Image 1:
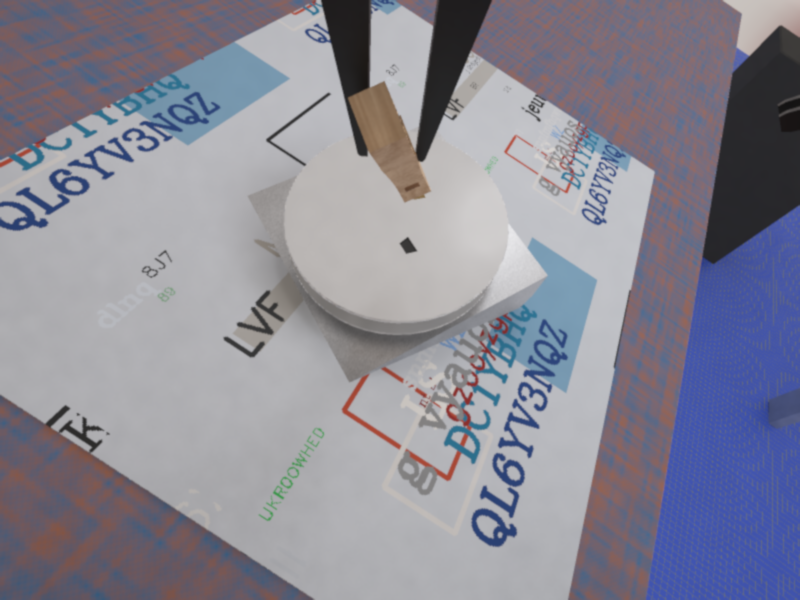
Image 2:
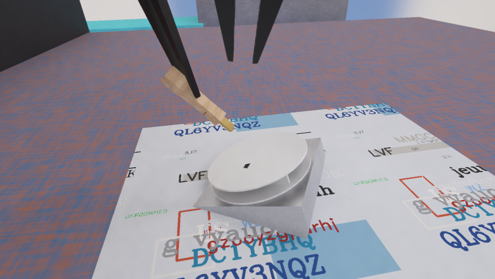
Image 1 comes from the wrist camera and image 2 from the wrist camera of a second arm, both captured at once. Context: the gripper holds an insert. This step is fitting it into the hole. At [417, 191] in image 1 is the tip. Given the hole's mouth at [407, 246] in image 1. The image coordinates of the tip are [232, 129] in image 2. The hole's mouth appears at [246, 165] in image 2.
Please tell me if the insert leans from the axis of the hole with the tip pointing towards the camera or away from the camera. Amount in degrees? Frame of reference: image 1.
25° away

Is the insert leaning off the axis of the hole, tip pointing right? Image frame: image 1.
yes

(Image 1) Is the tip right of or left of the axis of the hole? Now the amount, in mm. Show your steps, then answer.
Tip at [417, 191], hole at [407, 246]
Gap along the axis ≈ 35.9 mm
Pushed straight in, it lands at [408, 245]
Its miss has a component of 0.2 px right
Scale that way ≈ 2.48 px/mm
Offset = 0.2 / 2.48 = 0.1 mm
=> 0.1 mm right

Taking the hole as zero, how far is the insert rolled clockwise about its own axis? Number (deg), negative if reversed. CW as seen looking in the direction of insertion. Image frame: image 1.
10
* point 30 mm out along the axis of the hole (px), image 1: [415, 202]
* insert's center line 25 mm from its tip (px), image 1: [406, 171]
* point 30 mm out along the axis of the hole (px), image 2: [234, 136]
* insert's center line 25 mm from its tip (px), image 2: [209, 109]
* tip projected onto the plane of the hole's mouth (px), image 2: [246, 165]

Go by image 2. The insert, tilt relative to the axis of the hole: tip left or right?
right

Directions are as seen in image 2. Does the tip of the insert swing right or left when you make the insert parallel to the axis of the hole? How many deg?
26° left
